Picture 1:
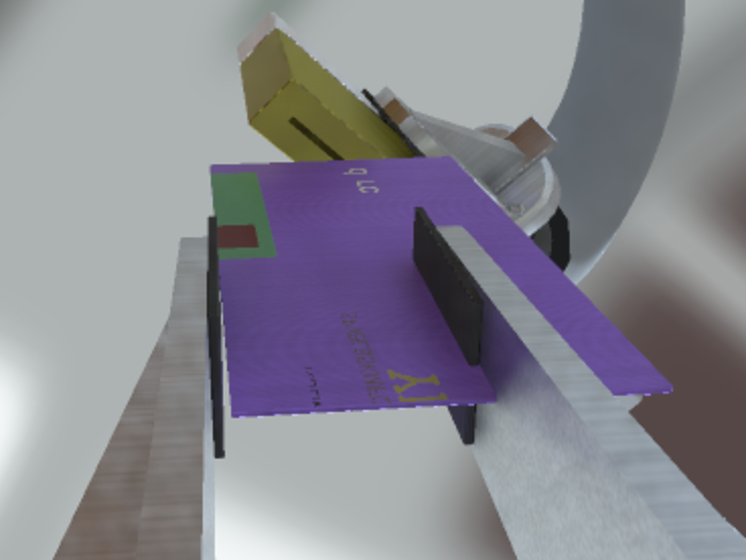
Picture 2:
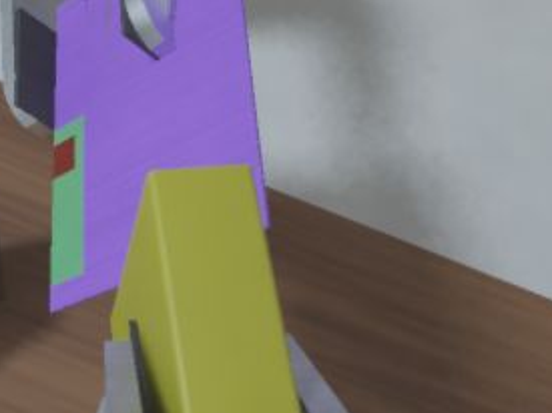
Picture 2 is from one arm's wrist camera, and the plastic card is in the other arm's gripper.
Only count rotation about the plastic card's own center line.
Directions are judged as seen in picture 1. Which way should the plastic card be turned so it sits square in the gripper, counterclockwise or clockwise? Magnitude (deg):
Counterclockwise, 1°
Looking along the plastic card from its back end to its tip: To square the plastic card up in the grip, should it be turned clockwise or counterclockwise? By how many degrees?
Counterclockwise, 1°
